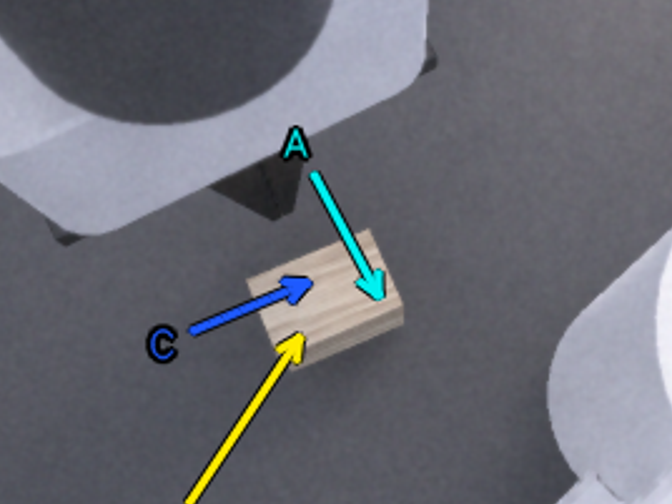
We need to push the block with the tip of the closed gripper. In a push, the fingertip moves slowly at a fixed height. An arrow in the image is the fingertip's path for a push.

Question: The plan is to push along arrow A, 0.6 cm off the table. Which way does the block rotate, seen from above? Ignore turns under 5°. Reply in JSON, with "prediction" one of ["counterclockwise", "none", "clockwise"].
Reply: {"prediction": "clockwise"}

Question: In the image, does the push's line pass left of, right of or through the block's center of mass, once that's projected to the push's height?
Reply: Right of it

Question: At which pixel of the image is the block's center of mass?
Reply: (329, 303)

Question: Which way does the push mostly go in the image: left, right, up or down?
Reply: down
